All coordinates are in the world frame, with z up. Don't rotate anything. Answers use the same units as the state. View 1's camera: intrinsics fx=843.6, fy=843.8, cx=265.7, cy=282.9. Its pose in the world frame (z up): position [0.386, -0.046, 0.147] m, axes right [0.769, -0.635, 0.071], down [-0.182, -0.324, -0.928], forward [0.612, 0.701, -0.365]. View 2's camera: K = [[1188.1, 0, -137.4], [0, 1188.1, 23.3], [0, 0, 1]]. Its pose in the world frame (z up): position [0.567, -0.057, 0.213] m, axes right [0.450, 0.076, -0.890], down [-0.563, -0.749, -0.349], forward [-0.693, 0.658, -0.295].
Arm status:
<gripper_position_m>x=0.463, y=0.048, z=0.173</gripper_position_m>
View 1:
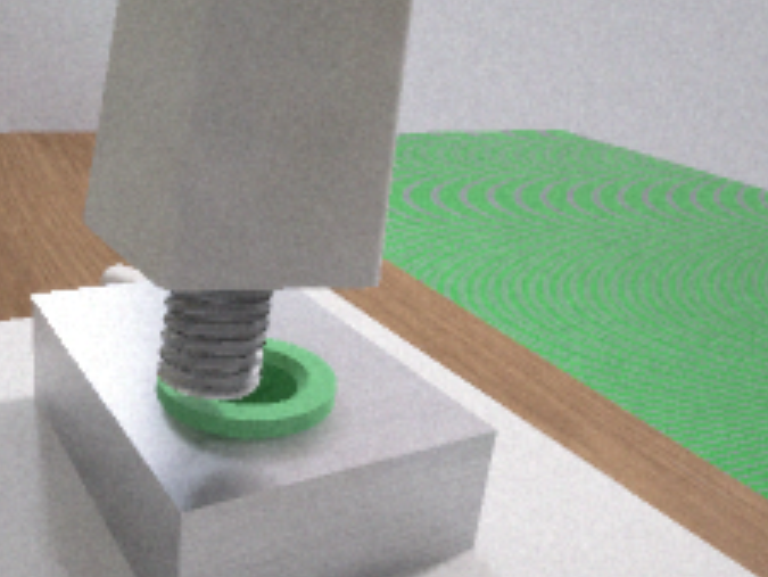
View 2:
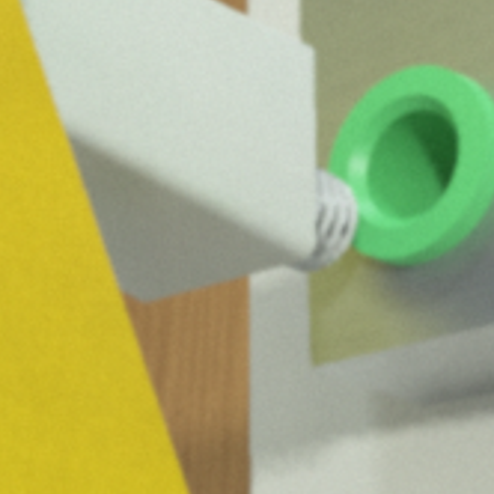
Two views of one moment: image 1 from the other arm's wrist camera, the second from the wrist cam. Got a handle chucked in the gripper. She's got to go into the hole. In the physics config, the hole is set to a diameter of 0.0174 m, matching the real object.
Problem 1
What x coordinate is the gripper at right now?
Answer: 0.463 m
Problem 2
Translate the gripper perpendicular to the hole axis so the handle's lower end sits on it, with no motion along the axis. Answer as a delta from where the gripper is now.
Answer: x=0.013, y=0.006, z=0.000
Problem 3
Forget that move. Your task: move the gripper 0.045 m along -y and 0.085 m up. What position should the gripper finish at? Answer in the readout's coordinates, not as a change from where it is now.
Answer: x=0.463, y=0.003, z=0.258
